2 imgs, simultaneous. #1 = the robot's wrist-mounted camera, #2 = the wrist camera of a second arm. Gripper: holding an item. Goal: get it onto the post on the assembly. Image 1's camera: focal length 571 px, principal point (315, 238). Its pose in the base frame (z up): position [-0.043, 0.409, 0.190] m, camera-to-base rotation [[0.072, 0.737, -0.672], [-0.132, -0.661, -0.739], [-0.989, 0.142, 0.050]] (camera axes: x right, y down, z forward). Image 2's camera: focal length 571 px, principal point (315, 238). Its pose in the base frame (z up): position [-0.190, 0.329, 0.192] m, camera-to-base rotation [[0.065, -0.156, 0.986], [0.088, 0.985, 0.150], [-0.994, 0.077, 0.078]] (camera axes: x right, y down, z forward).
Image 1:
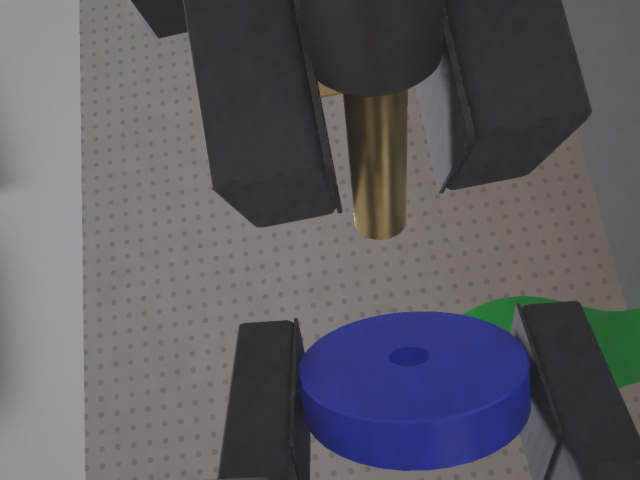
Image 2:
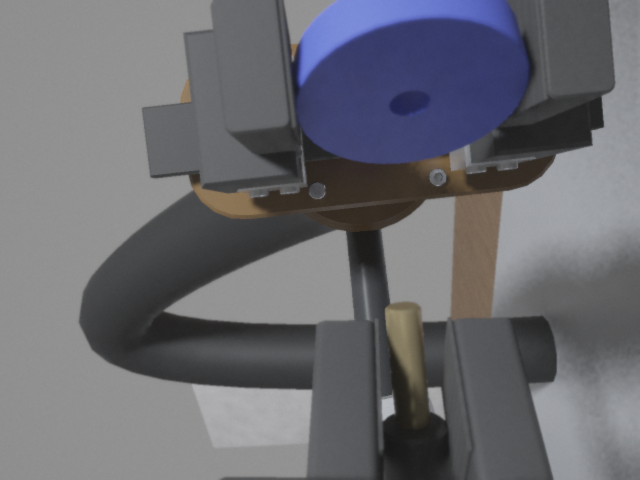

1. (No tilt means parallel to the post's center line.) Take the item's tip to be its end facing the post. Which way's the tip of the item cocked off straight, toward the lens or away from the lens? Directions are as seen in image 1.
Away

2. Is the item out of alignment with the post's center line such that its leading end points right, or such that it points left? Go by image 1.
left

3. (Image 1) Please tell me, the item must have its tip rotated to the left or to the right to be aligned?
To the right.

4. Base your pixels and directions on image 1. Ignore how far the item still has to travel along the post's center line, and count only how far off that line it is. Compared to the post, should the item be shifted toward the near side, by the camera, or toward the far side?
Toward the near side, 1.5 mm.
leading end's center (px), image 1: (409, 356)
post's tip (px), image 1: (380, 222)
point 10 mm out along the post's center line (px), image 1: (382, 273)
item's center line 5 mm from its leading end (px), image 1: (411, 382)
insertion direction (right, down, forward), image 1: [-0.11, -0.66, -0.74]
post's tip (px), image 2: (402, 305)
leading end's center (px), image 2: (409, 103)
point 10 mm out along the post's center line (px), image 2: (397, 250)
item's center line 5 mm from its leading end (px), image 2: (406, 79)
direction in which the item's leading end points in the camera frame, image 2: [0.06, 0.91, -0.41]
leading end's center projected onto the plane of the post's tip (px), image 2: (426, 305)
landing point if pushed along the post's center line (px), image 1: (412, 213)

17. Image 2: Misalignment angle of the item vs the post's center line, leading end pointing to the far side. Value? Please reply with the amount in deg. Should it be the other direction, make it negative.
-33

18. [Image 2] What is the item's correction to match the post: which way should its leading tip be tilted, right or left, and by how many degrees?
Left, 3 degrees
